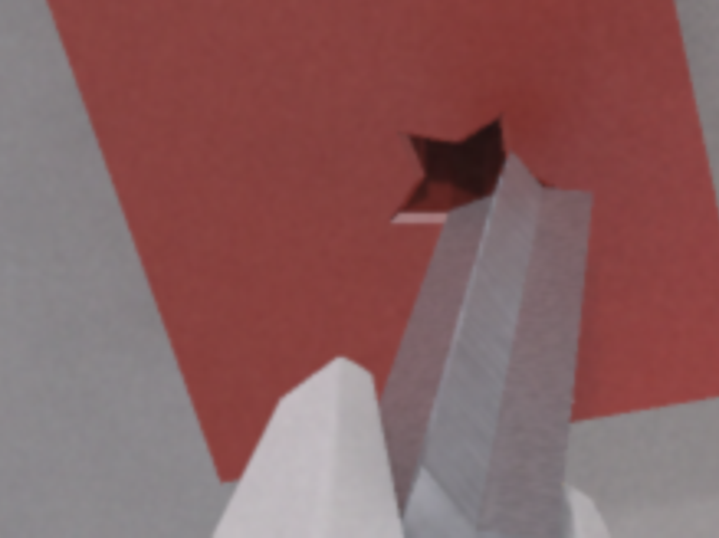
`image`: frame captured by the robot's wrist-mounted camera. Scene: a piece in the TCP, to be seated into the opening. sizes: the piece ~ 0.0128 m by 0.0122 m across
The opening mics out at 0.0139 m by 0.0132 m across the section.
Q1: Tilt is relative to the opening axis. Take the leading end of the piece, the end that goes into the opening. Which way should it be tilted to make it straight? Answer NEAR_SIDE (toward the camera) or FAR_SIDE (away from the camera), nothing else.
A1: NEAR_SIDE

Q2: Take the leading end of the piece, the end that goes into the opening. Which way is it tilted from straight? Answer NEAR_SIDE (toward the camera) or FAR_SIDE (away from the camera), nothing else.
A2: FAR_SIDE

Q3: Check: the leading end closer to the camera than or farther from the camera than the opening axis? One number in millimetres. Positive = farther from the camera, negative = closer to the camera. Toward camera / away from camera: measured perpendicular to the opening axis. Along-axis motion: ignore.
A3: -1.0

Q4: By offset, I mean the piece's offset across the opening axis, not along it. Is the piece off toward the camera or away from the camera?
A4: toward the camera

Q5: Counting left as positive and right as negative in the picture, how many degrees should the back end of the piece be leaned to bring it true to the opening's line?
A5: -6°

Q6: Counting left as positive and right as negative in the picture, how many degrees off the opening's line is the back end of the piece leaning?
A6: 6°
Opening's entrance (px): (468, 183)
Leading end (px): (524, 225)
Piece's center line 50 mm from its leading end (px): (464, 500)
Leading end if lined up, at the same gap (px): (469, 236)
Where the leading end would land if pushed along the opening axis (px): (520, 172)
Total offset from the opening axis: 5.0 mm
